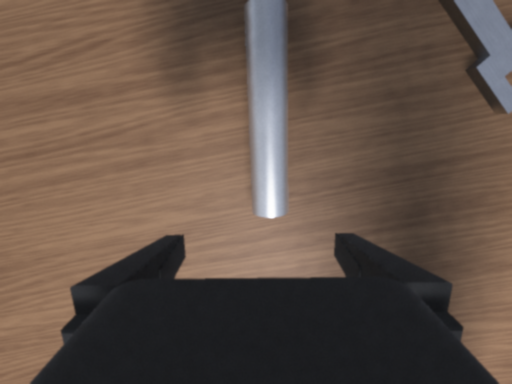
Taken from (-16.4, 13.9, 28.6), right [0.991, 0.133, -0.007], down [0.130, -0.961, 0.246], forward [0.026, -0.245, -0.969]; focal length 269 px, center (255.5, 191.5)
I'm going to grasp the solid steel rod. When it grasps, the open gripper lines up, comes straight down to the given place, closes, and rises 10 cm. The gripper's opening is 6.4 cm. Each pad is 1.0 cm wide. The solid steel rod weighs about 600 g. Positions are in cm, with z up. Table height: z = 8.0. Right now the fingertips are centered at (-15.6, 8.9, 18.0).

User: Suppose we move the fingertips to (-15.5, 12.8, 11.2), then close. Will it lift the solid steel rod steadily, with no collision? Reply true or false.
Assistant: false

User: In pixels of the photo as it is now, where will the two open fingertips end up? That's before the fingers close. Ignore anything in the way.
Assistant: (219, 144) and (319, 142)
